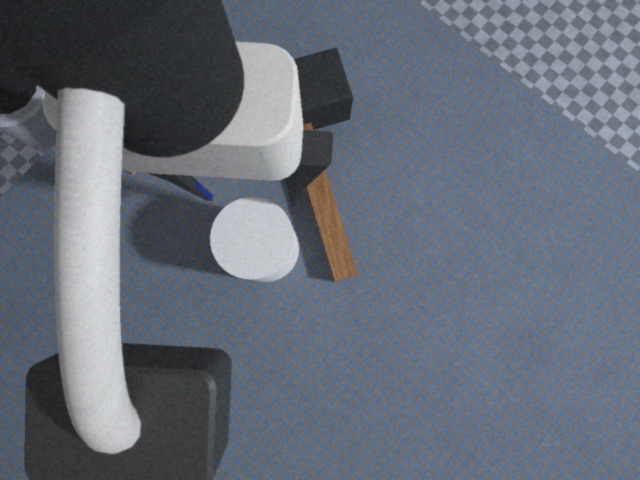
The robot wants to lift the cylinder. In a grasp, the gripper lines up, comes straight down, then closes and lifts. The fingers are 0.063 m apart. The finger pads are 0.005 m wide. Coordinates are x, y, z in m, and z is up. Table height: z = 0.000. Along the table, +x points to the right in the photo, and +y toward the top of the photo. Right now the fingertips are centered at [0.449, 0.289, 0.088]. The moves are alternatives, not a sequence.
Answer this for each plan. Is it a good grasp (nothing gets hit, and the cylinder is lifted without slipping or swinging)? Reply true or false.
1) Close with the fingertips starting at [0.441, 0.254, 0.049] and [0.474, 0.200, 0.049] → false
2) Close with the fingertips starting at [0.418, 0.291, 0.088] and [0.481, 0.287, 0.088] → false
